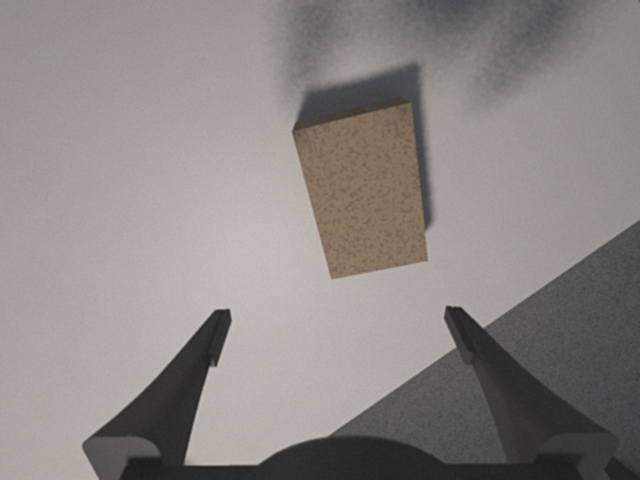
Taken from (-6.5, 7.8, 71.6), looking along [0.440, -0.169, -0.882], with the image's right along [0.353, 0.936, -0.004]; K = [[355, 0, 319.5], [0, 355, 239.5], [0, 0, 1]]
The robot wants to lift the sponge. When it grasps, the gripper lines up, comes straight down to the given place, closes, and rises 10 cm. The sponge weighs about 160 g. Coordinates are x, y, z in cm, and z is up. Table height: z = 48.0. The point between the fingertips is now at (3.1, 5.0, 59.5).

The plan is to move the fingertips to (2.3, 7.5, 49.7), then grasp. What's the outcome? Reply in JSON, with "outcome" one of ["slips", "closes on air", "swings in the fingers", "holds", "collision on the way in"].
{"outcome": "holds"}
